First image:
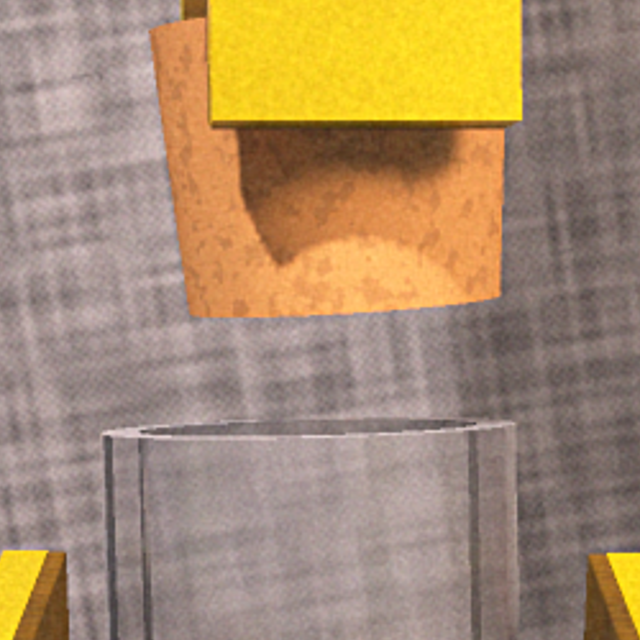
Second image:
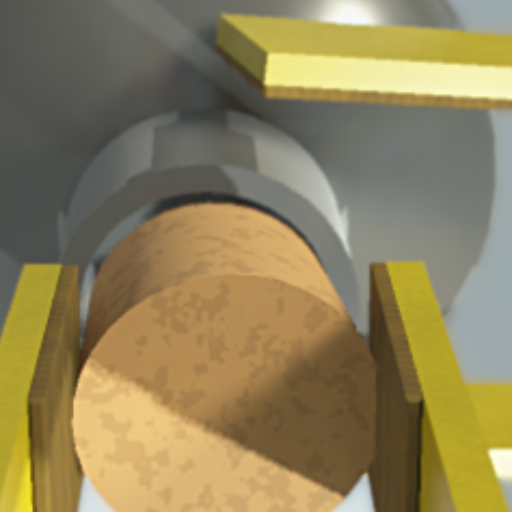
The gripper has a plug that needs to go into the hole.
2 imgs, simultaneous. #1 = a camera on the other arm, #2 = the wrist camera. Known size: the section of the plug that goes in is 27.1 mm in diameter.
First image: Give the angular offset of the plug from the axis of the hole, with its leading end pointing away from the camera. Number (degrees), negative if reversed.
+4
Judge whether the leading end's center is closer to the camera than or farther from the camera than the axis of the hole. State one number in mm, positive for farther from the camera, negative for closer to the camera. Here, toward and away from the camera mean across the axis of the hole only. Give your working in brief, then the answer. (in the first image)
The first image: leading end at [344, 304], hole at [307, 427]
The second image: leading end at [209, 317], hole at [205, 311]
Let g be the gap along the axis, d the offset away from the first image's camera, and s the offset to the right in the first image
s ≈ 3.2 mm
In the first image it looks 10.0 mm out along the axis: 1.0 g + 0.05 d = 10.0
In the second image it looks 0.4 mm across the axis (right is positive): -0.99 d + 0.14 s = 0.4
Solving: g = 10.0 mm, d = 0.0 mm
So: 0.0
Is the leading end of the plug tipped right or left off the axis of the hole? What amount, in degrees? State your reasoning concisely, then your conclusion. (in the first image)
Leading end at [344, 304]
10 mm back along its center line: [336, 180]
If it were straight, that would be at [341, 181]
The difference has a component of 4.5 px left
At about 12.3 px/mm, that's 4.5 / 12.3 = 0.4 mm
Its rear end leans asin(0.4 / 10) = 2° that way, so its leading end points right
So: Right, 2 degrees
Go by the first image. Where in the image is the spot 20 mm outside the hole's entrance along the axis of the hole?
[301, 182]
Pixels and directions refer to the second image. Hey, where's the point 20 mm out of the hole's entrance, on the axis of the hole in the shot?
[208, 384]
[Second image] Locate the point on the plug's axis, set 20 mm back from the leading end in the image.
[226, 404]
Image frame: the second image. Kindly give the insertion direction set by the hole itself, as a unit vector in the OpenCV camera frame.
[0.00, -0.32, 0.95]
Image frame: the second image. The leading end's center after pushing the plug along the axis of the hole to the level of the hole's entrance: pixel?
[208, 284]
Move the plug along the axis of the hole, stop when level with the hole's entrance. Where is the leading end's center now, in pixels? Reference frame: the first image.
[346, 426]
